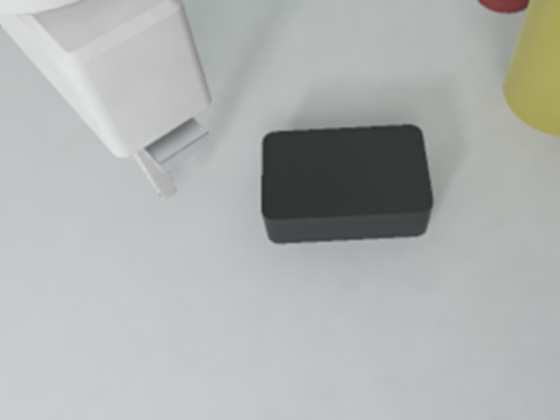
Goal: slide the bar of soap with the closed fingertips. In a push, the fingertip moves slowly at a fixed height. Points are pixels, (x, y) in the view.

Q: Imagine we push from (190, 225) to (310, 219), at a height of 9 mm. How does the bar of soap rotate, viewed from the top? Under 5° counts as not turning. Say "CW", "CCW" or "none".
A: CCW
